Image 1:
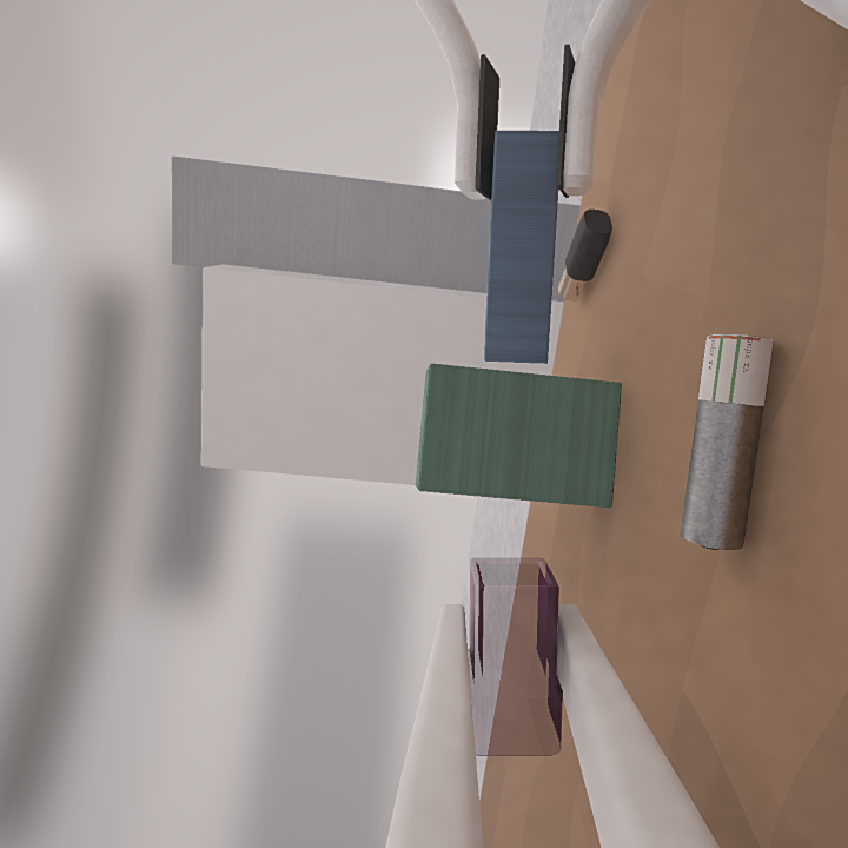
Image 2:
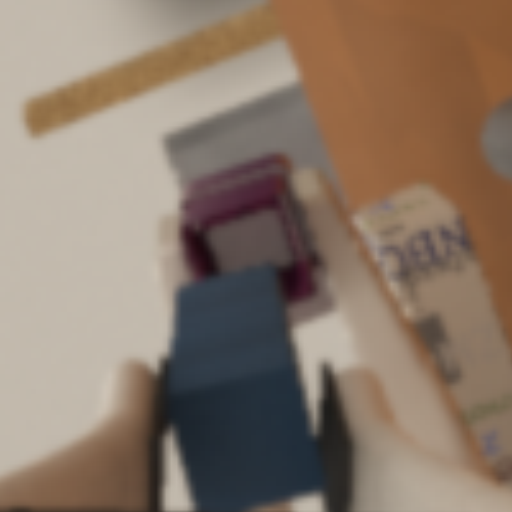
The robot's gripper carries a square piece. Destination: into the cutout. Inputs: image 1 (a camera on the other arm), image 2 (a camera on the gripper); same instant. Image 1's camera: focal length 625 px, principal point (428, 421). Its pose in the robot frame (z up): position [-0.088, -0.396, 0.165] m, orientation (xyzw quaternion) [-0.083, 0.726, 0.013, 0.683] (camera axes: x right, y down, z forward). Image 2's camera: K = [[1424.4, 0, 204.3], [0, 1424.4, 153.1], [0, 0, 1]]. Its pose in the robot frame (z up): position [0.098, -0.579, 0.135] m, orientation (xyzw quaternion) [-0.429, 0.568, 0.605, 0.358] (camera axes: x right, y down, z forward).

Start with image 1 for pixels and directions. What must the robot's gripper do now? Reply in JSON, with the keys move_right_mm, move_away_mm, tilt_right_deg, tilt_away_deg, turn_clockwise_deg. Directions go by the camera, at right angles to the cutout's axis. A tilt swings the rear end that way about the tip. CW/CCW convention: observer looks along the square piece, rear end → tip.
{"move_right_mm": 0.5, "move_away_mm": -2.7, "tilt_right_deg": -2, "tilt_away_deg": 0, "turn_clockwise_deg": -4}
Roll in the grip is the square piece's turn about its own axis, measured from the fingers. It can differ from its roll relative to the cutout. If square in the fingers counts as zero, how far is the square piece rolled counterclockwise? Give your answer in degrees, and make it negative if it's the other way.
16
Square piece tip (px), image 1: (514, 360)
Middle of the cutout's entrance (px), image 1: (512, 571)
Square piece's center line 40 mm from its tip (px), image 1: (524, 178)
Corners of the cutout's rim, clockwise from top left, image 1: (478, 560), (538, 560), (549, 583), (483, 583)
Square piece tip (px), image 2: (237, 322)
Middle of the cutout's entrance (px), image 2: (248, 262)
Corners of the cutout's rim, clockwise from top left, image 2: (193, 235), (276, 207), (303, 289), (221, 315)
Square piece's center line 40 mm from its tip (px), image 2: (243, 419)
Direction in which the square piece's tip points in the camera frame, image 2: [0.01, -0.14, 0.99]
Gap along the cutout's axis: 0.049 m
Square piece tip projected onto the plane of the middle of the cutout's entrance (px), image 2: (242, 247)
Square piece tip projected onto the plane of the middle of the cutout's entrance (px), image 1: (510, 567)
